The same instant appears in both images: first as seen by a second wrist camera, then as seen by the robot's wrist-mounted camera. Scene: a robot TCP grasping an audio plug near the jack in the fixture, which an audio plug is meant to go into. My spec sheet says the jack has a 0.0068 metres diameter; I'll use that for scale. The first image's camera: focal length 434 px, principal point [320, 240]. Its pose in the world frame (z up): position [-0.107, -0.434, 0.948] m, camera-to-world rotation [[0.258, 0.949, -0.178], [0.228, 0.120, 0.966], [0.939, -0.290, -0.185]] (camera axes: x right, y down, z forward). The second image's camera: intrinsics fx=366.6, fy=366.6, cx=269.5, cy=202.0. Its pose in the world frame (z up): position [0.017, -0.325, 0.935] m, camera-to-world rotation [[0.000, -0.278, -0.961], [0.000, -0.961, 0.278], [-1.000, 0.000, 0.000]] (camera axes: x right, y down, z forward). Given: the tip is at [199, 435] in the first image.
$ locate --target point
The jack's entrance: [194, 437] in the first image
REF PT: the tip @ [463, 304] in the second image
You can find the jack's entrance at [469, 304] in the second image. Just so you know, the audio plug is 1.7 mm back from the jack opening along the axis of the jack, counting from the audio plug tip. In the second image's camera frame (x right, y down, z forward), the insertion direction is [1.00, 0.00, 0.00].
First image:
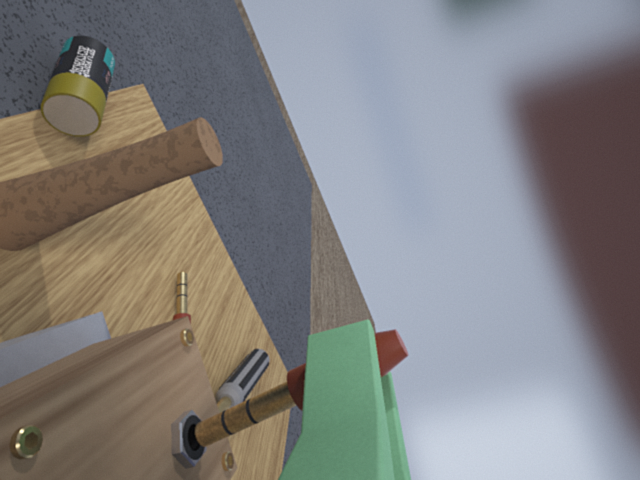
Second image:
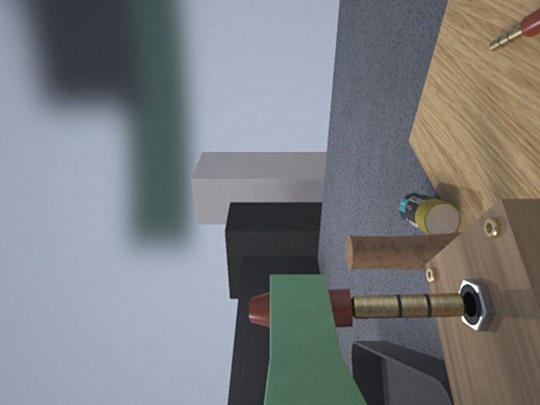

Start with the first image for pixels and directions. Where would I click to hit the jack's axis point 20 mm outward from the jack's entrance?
[263, 421]
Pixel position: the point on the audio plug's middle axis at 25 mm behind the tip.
[280, 398]
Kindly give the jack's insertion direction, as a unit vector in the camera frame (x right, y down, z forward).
[-0.94, 0.29, 0.19]
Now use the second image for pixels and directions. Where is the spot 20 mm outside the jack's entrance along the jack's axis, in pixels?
[396, 304]
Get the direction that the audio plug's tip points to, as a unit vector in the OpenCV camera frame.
[0.98, -0.07, -0.17]
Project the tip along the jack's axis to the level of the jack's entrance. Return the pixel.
[469, 304]
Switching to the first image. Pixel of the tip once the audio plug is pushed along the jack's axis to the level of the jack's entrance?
[194, 436]
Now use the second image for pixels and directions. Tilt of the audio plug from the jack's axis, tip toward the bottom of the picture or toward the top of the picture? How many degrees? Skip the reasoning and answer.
1° up
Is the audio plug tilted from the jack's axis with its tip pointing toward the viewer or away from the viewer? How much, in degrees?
10° toward
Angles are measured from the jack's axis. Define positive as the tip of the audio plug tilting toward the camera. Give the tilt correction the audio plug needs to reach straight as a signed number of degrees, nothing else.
-10
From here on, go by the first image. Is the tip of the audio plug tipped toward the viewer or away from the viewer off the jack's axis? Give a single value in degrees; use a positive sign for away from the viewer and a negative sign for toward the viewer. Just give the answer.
+3
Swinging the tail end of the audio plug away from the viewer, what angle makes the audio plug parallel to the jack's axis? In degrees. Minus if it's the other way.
+3
